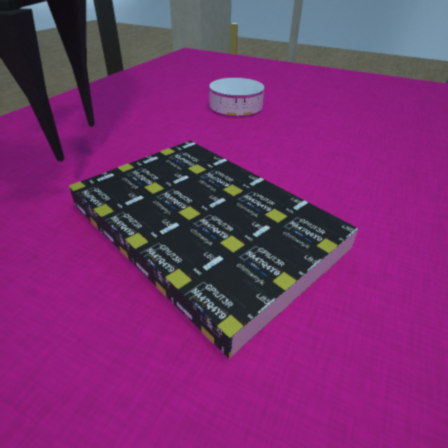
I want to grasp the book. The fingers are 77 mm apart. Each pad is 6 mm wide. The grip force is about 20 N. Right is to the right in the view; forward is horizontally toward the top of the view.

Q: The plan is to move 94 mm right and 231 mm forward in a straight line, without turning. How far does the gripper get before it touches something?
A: All the way
